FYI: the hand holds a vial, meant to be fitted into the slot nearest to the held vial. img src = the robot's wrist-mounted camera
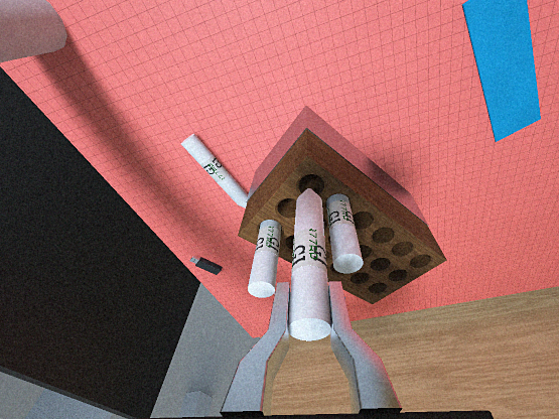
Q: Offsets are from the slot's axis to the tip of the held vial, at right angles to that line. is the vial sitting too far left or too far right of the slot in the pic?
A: too far left

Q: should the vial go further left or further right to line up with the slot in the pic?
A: further right

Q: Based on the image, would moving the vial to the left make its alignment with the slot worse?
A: Yes

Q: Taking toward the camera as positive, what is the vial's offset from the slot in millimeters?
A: -2.6 mm

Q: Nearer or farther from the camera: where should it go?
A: nearer
